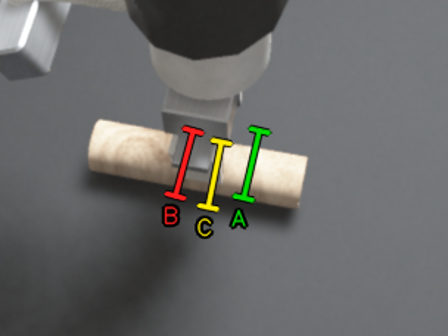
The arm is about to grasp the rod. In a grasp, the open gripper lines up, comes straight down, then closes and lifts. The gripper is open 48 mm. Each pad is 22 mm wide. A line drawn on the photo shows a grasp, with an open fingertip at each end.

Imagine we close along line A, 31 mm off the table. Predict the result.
It slips out of the fingers as they lift.
